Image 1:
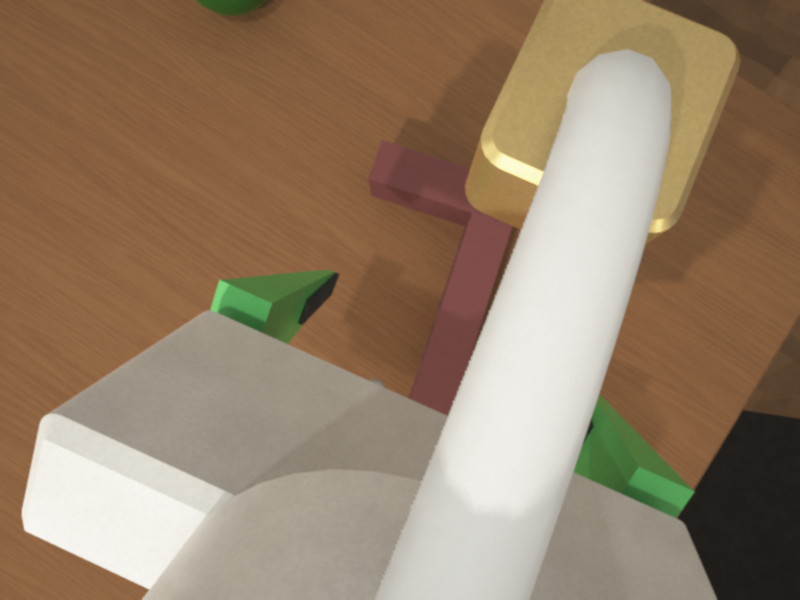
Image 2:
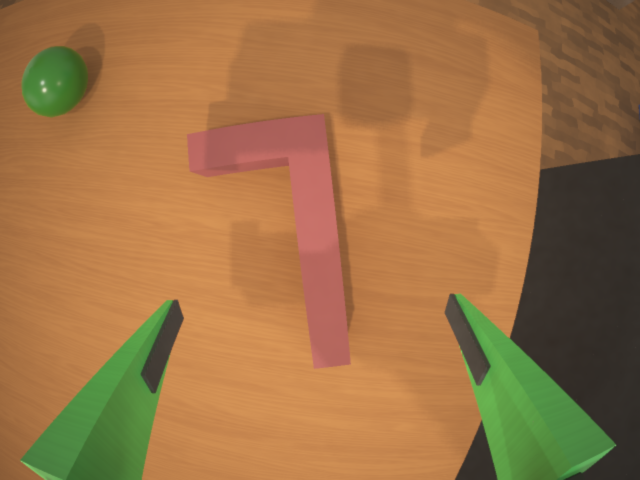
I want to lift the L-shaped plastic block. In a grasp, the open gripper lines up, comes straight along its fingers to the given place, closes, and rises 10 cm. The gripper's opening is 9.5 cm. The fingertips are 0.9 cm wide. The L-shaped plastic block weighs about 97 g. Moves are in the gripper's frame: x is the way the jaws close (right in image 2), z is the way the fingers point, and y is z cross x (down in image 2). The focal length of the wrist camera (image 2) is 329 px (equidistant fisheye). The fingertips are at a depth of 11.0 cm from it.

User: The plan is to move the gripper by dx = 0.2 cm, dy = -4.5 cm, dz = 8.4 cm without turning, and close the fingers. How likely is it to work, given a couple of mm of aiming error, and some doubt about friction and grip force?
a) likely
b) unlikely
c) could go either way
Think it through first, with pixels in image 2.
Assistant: Open fingertips: (223, 130) and (405, 127)
Their height above the table: 2.6 cm
Way in: a finger hits the L-shaped plastic block at (218, 141).
Answer: b
